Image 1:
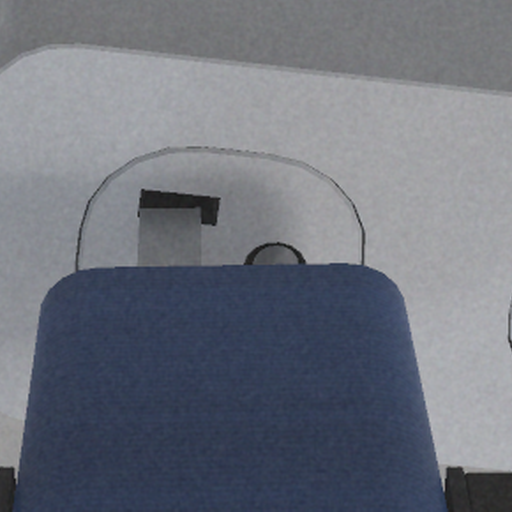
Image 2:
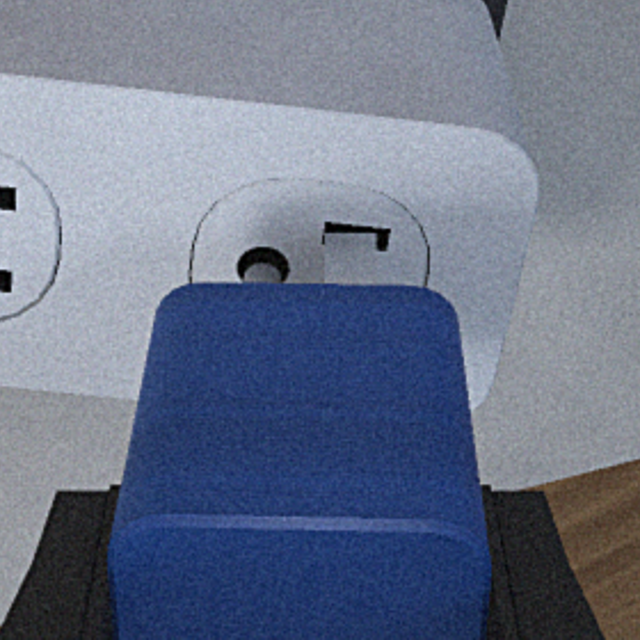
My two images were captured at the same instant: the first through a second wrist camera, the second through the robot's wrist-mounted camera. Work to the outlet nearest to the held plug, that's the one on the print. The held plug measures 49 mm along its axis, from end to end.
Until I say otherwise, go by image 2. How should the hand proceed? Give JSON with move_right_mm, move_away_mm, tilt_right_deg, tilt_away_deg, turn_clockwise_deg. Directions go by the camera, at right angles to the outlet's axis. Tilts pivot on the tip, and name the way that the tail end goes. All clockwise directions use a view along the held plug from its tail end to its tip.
{"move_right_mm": 0.0, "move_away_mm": -0.3, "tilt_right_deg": 1, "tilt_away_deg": 0, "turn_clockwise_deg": 7}
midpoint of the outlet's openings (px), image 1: (219, 263)
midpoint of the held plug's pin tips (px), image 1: (219, 262)
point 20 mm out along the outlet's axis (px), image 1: (219, 395)
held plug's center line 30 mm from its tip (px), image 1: (226, 474)
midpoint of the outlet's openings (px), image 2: (309, 273)
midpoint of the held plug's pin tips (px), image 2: (309, 277)
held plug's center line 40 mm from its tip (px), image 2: (300, 534)
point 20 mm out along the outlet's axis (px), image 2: (309, 385)
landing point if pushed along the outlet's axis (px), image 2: (309, 275)
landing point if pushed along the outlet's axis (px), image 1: (219, 260)
